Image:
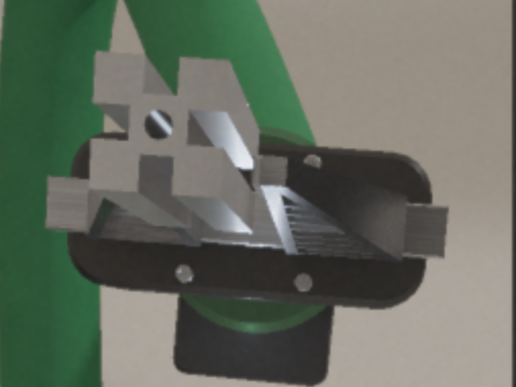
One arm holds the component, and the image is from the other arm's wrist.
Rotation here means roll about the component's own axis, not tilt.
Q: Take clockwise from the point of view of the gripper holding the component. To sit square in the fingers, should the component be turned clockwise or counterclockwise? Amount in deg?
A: 0°
